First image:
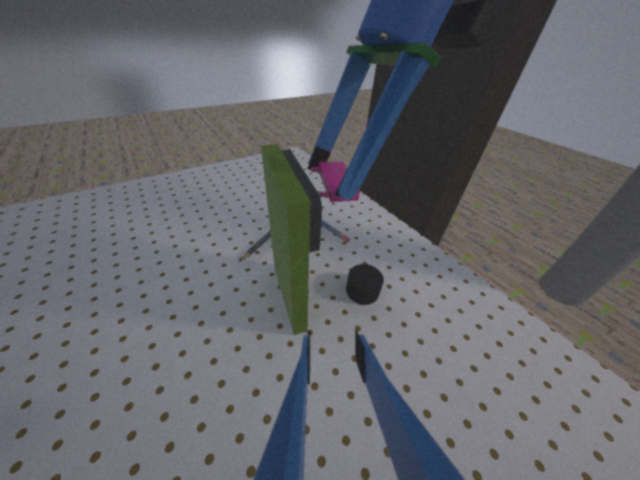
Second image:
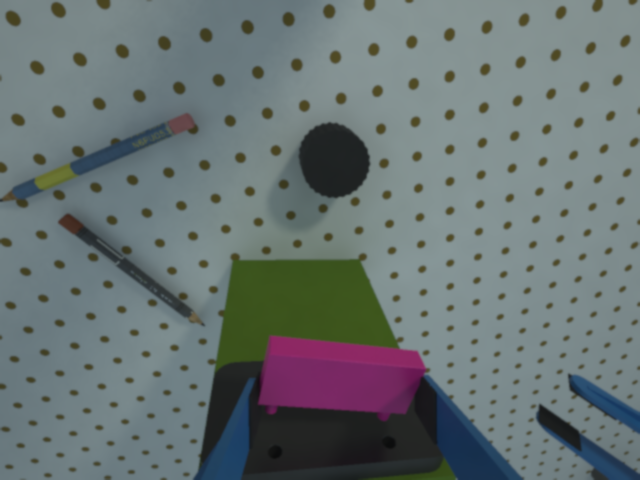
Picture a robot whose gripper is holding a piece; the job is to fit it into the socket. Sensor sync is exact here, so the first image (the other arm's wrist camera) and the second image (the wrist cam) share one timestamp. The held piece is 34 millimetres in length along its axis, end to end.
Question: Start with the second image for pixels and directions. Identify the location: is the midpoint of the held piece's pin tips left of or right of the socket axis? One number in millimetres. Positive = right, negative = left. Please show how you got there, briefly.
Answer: Leading end at (327, 413), socket at (333, 446)
Gap along the axis ≈ 11.9 mm
Pushed straight in, it lands at (325, 432)
Its miss has a component of 9.2 px left
Scale that way ≈ 2.42 px/mm
Offset = 9.2 / 2.42 = 3.8 mm
Answer: -3.8

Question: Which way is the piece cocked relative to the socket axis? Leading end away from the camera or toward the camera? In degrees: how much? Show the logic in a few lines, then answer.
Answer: If it were straight, the piece would be seen about 38° from end-on
It's seen about 41° from end-on
Its back end leans 41 - 38 = 3° away from the camera, so its leading end points toward the camera
Answer: toward, 3 deg

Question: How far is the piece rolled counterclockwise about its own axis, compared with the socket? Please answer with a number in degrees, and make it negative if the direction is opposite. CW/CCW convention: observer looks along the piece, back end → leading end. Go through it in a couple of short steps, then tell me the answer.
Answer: Across its leading end, its midline runs from (264, 409) to (387, 417)
Matched to the socket, that would run from (264, 410) to (386, 416)
So it's rolled about 1° clockwise
Answer: -1

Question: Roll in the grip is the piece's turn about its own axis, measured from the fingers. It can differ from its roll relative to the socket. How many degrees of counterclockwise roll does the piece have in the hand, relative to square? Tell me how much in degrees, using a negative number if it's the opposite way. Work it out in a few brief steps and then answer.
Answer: Across its leading end, its midline runs from (264, 409) to (387, 417)
Square in the fingers, that would run from (264, 404) to (388, 421)
So it's rolled about 5° counterclockwise
Answer: 5

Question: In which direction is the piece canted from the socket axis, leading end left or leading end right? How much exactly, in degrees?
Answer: left, 9 deg

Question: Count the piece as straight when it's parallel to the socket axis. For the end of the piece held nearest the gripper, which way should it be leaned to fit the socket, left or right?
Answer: left

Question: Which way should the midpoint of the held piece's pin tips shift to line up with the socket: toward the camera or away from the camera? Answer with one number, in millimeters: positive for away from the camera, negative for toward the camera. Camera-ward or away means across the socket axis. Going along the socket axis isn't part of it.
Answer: -5.5

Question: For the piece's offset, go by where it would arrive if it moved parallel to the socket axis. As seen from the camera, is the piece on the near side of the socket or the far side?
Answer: far
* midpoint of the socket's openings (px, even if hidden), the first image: (303, 177)
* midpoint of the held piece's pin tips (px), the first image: (315, 181)
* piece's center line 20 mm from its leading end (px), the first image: (336, 180)
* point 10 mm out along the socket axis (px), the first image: (314, 176)
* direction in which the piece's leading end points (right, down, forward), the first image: [-0.98, 0.09, -0.16]
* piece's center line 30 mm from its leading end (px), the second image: (346, 359)
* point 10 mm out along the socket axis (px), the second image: (335, 430)
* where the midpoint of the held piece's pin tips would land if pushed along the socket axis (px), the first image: (302, 182)

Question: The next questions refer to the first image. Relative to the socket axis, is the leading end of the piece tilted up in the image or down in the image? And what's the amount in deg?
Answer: up, 4 deg

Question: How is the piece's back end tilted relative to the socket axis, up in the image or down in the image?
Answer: down
